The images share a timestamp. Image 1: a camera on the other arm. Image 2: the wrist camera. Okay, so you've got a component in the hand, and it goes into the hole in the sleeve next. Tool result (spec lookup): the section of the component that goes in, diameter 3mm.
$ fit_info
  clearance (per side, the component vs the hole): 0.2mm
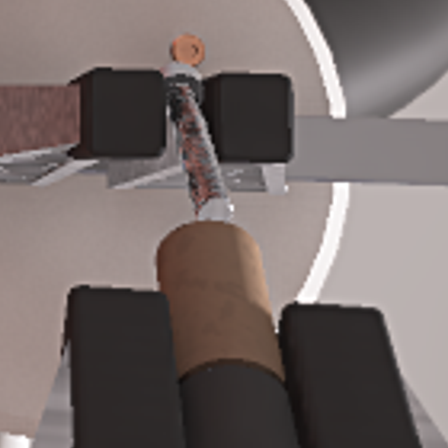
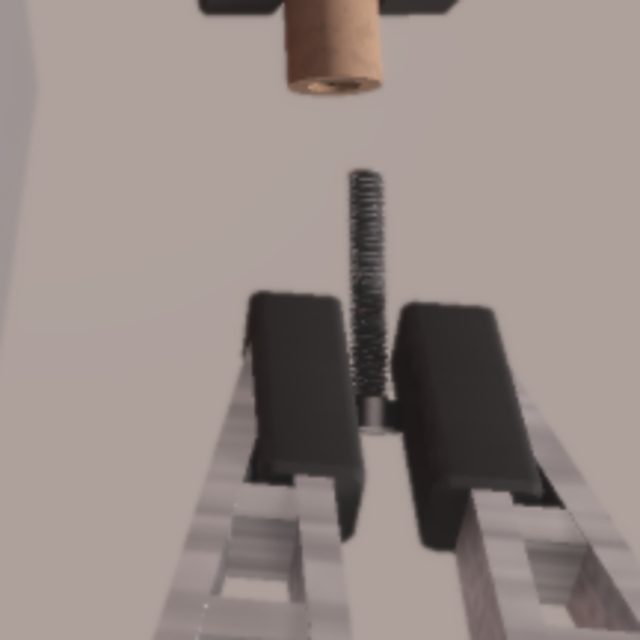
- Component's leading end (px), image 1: (214, 214)
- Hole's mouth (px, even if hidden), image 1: (207, 259)
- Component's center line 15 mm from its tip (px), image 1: (183, 109)
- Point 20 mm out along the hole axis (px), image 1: (182, 94)
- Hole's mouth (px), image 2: (334, 86)
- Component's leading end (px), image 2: (365, 172)
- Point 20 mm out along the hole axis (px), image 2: (349, 338)
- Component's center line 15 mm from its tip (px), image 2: (369, 370)
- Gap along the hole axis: 0.0075 m
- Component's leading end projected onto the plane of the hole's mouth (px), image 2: (359, 80)
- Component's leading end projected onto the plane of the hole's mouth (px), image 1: (226, 282)
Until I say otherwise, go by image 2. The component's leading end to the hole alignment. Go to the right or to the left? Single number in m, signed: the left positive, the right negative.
0.0020
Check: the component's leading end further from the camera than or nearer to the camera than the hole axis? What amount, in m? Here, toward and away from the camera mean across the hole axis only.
Nearer, 0.0019 m
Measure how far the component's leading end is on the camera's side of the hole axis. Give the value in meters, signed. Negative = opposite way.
0.0019
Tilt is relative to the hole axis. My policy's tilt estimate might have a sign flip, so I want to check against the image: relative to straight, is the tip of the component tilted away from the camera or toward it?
The tip is tilted away from the camera.
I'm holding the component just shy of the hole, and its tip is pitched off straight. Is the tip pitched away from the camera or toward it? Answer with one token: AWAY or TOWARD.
AWAY
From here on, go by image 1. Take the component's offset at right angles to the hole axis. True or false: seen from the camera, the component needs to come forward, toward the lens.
True
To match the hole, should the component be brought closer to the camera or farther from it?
Closer
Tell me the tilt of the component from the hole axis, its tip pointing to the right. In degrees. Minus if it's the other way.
5
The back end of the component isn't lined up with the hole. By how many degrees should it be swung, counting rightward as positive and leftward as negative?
+5°
